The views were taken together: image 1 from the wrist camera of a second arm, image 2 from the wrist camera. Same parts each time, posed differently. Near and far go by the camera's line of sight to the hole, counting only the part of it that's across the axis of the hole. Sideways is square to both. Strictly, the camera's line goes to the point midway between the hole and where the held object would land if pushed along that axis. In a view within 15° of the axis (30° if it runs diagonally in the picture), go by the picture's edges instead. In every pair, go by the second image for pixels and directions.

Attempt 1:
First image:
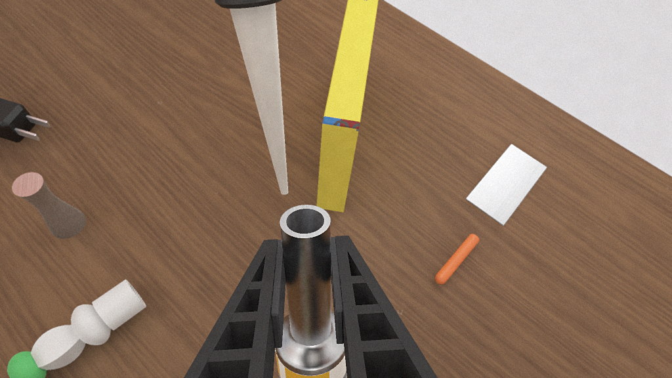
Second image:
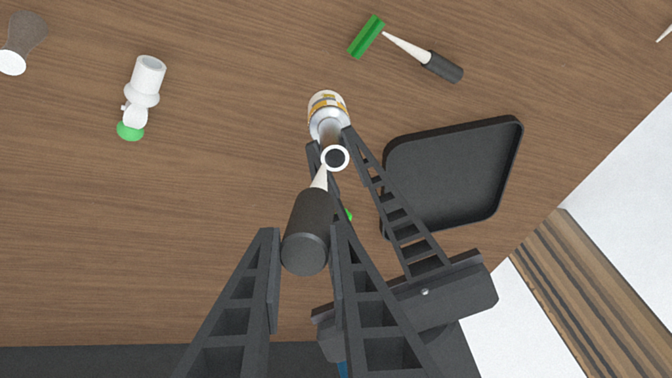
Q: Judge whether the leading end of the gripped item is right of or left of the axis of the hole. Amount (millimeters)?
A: 6.1 mm left

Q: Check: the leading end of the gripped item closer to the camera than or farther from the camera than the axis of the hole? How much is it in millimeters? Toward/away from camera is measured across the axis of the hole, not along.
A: 0.9 mm closer

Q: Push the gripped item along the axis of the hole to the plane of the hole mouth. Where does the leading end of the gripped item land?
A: (323, 158)

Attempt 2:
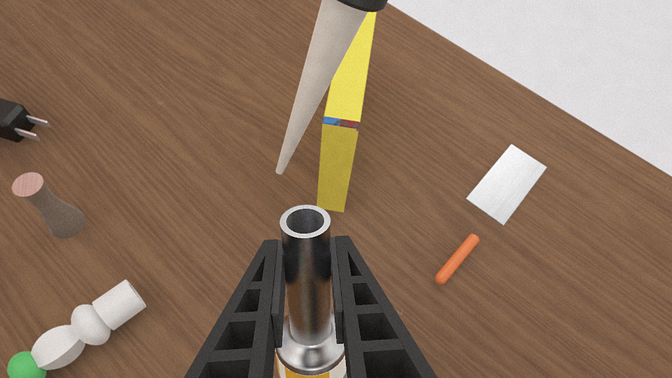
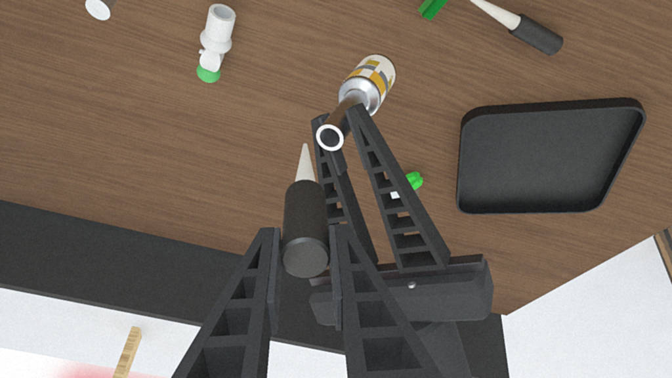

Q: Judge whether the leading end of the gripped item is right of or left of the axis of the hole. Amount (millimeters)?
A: 7.8 mm left

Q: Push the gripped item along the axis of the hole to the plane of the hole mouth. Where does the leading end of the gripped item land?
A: (315, 132)

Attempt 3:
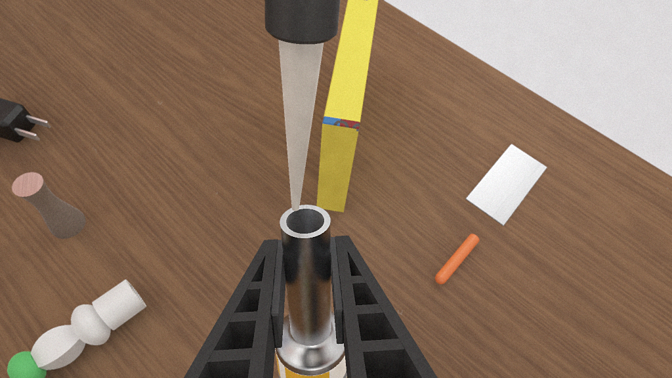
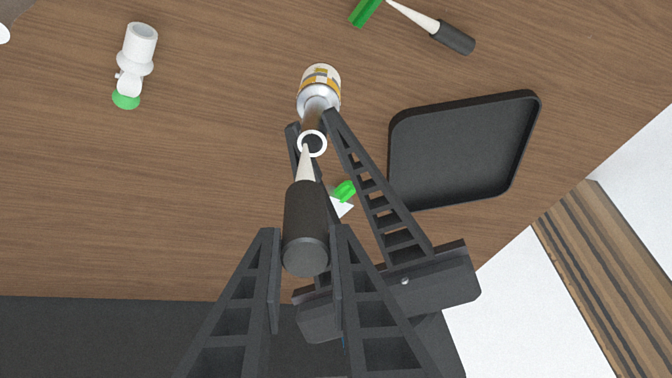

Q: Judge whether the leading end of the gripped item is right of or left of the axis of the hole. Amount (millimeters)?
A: 3.3 mm left

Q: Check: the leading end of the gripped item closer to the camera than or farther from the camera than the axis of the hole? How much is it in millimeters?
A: 0.0 mm

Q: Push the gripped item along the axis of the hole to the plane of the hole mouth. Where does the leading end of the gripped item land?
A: (305, 142)

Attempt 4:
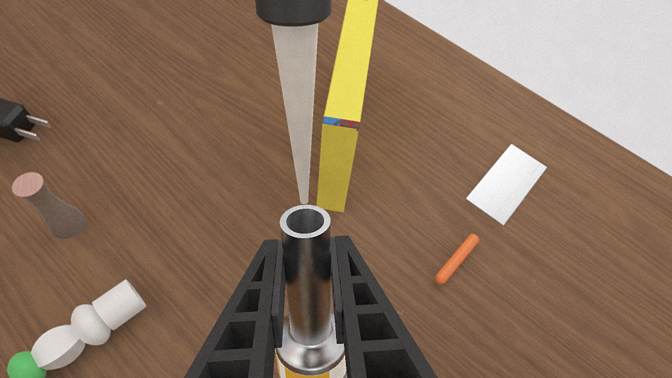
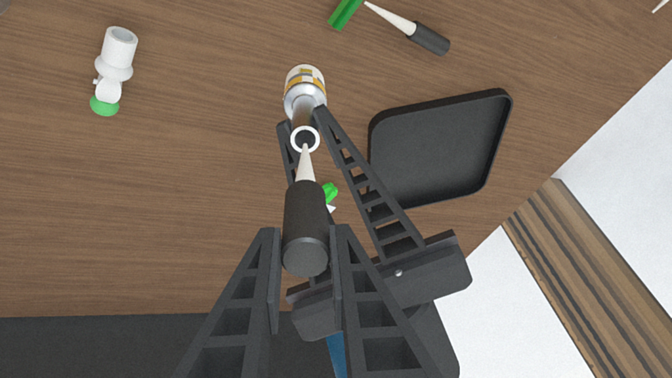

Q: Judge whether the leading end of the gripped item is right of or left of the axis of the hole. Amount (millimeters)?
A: 0.0 mm

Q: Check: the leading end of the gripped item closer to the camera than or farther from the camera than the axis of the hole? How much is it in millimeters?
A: 0.0 mm

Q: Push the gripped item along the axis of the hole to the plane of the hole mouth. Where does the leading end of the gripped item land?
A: (305, 139)

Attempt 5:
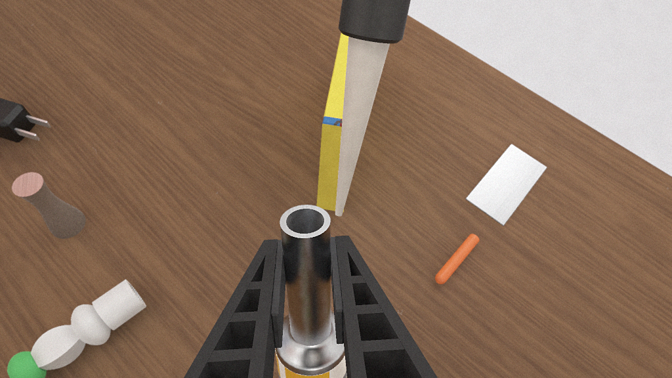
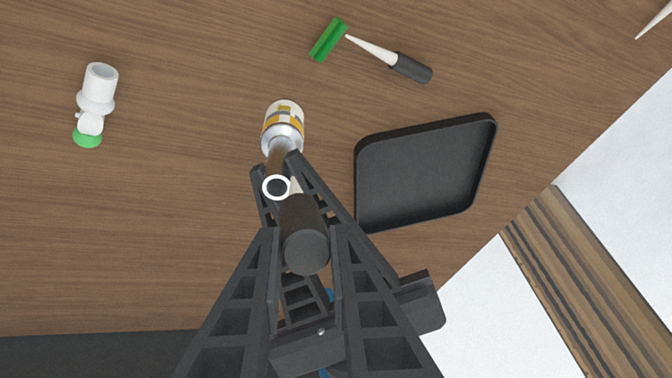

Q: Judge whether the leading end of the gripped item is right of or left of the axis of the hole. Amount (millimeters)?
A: 7.8 mm right

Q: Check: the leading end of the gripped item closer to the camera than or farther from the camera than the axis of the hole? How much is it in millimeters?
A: 6.7 mm closer

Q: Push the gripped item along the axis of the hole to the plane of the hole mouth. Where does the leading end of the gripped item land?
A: (292, 177)

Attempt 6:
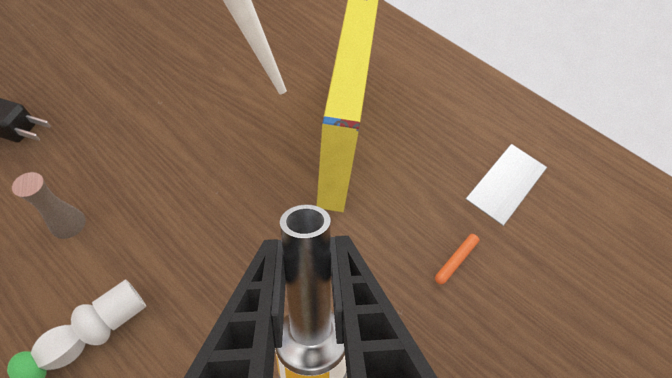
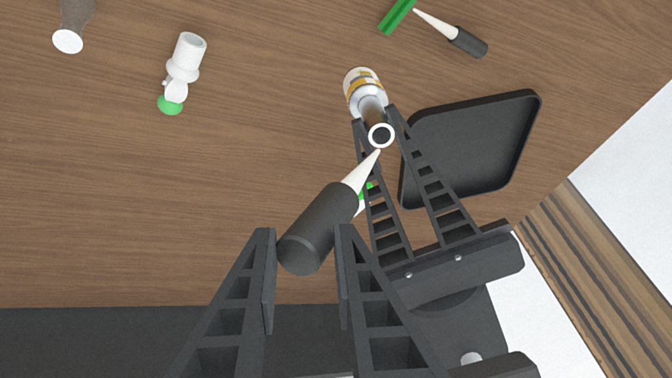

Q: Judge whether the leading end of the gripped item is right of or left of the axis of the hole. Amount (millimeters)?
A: 4.5 mm left

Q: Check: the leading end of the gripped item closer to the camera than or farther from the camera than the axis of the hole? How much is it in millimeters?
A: 9.6 mm closer

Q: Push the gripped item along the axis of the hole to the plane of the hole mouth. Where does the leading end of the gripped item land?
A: (368, 124)
